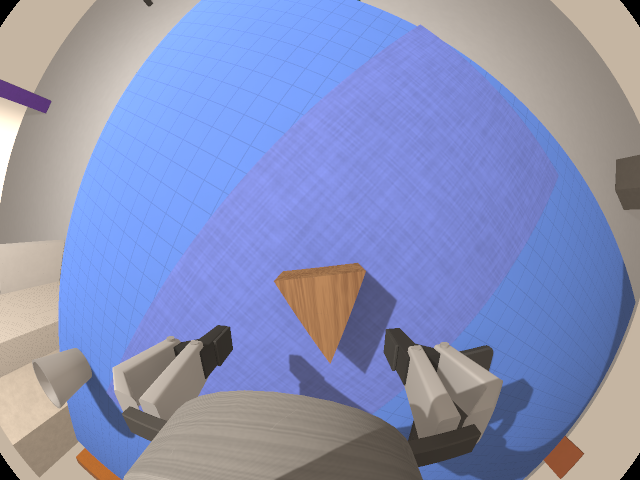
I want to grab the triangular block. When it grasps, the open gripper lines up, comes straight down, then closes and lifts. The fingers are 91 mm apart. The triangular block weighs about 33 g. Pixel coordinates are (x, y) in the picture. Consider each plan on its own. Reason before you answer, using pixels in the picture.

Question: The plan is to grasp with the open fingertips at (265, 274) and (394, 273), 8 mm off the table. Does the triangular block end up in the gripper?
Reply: Way in: clear.
The fingers overlap it by 25 mm from their tips.
Width at the pads: 54 mm
Once gripped, the pads press on it head-on.
Weight: about 33 g
Center of mass: (323, 300), 17 mm horizontally from the middle of where it's gripped
The pads can hold that.
Answer: Yes

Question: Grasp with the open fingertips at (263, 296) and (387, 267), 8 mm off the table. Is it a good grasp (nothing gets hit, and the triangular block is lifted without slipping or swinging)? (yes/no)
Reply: Way in: clear.
The fingers overlap it by 26 mm from their tips.
Width at the pads: 52 mm
Once gripped, the pads press on it about 10° from head-on.
Weight: about 33 g
Center of mass: (323, 300), 11 mm horizontally from the middle of where it's gripped
The pads can hold that.
Answer: yes

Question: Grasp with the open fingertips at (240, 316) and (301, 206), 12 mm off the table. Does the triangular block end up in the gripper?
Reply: Way in: clear.
Between the pads: nothing. They close 2 mm to the side of it.
Answer: No

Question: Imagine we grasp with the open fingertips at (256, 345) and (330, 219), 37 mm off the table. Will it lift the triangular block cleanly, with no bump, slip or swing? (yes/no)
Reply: Way in: clear.
Between the pads: nothing. They close 3 mm short of it.
Answer: no
